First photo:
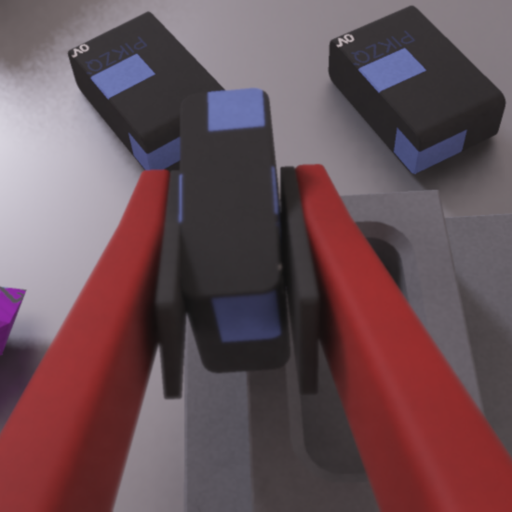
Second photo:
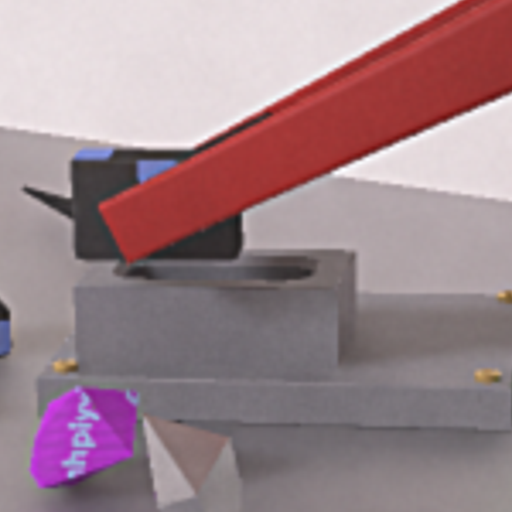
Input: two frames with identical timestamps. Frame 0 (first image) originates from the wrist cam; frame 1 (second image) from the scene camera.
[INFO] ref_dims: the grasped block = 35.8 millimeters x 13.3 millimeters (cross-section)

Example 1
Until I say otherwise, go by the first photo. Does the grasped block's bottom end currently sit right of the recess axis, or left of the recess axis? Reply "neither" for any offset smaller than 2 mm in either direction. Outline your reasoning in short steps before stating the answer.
Lower end at (242, 268), recess at (356, 339)
Gap along the axis ≈ 7.5 mm
Pushed straight in, it lands at (244, 293)
Its miss has a component of 112.0 px left
Scale that way ≈ 6.22 px/mm
Offset = 112.0 / 6.22 = 18.0 mm
=> Left
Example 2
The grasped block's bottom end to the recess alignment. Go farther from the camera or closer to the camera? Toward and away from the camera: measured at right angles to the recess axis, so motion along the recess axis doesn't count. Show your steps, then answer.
The first photo: lower end at (242, 268), recess at (356, 339)
The second photo: lower end at (158, 252), recess at (216, 267)
Let g be the gap along the axis, d the offset away from the first photo's camera, and s the offset to the right in the first photo
s ≈ -18.0 mm
In the first photo it looks 8.6 mm out along the axis: 0.47 g + 0.88 d + 0.12 s = 8.6
In the second photo it looks 3.5 mm out along the axis: 0.97 g + 0.06 d + 0.24 s = 3.5
Solving: g = 7.6 mm, d = 8.2 mm
=> Closer
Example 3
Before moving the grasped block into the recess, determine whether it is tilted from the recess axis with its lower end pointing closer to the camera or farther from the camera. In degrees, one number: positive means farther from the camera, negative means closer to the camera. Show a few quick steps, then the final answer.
Lower end at (242, 268)
20 mm back along its center line: (228, 192)
If it were straight, that would be at (235, 192)
The difference has a component of 0.1 px closer to the camera
At about 5.73 px/mm, that's 0.1 / 5.73 = 0.0 mm
Its top leans asin(0.0 / 20) = 0° that way
=> 0
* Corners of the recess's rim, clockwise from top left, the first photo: (288, 235), (398, 228), (438, 465), (306, 470)
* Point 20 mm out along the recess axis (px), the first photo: (364, 272)
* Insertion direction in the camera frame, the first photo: [0.07, 0.57, 0.82]
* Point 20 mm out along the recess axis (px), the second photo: (214, 179)
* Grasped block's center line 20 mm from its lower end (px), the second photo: (155, 164)
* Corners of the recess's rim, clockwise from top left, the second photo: (132, 255), (315, 258), (303, 278), (116, 276)
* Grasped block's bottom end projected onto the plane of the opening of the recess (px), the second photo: (159, 285)
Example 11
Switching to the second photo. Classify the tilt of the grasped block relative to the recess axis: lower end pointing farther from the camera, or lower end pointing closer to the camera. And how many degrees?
Farther, 3 degrees
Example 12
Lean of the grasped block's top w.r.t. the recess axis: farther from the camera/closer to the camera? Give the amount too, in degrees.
Closer, 3 degrees
